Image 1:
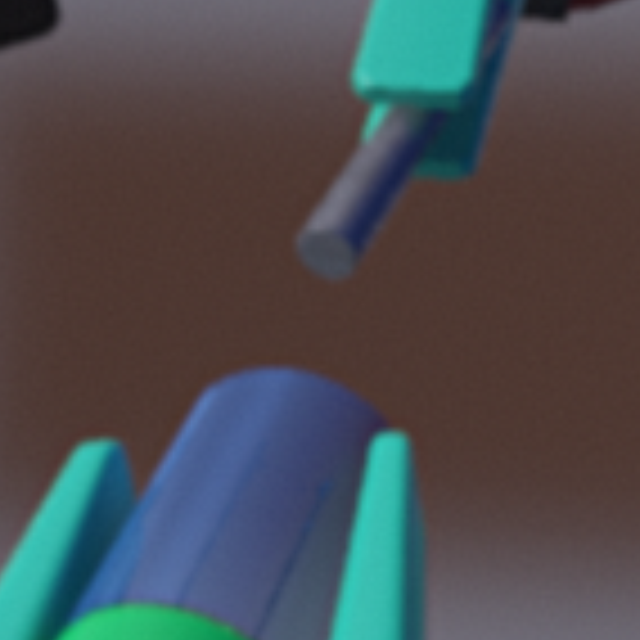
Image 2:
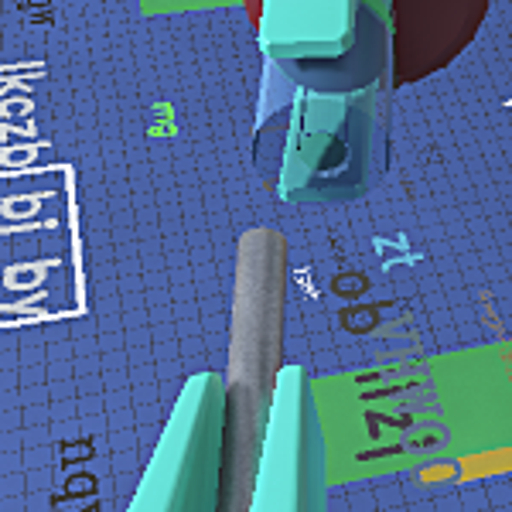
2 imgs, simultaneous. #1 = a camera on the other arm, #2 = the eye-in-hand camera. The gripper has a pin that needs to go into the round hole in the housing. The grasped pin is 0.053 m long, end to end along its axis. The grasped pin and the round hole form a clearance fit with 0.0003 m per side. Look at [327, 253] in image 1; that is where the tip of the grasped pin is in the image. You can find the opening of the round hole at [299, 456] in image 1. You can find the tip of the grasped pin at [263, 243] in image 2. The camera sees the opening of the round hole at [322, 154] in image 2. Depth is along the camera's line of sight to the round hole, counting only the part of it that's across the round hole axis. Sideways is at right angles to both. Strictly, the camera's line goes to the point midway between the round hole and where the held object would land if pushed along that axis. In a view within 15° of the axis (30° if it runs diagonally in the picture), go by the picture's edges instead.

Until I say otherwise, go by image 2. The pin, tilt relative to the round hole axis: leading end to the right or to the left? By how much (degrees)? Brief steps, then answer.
Leading end at [263, 243]
30 mm back along its center line: [250, 444]
If it were straight, that would be at [239, 439]
The difference has a component of 11.5 px to the right
At about 9.9 px/mm, that's 11.5 / 9.9 = 1.2 mm
Its tail end leans asin(1.2 / 30) = 2° that way, so its leading end points to the left
Answer: 2° left
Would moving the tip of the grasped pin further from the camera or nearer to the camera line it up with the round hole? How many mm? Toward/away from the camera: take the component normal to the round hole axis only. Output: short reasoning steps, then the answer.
Image 2: leading end at [263, 243], round hole at [322, 154]
Image 1: leading end at [327, 253], round hole at [299, 456]
Let g be the gap along the axis, d the offset away from image 2's camera, and s the offset to the right in image 2
s ≈ -6.1 mm
In image 2 it looks 11.2 mm out along the axis: 0.63 g + 0.78 d + 0.02 s = 11.2
In image 1 it looks -6.0 mm across the axis (right is positive): 0.78 d + 0.63 s = -6.0
Solving: g = 21.4 mm, d = -2.8 mm
Answer: 2.8 mm further
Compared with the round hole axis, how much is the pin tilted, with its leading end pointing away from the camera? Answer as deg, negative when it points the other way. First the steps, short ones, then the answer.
If it were straight, the pin would be seen about 43° from end-on
It's seen about 44° from end-on
Its tail end leans 44 - 43 = 1° further from the camera, so its leading end points nearer to the camera
Answer: -1
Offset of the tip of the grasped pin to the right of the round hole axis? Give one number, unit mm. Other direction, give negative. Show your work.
Leading end at [263, 243], round hole at [322, 154]
Gap along the axis ≈ 21.5 mm
Pushed straight in, it lands at [276, 134]
Its miss has a component of 47.1 px to the left
Scale that way ≈ 7.65 px/mm
Offset = 47.1 / 7.65 = 6.2 mm
Answer: -6.2
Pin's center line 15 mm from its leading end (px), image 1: [380, 172]
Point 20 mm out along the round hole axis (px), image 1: [370, 314]
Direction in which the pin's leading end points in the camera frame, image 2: [-0.13, -0.65, 0.75]
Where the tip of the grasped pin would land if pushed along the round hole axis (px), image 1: [244, 401]
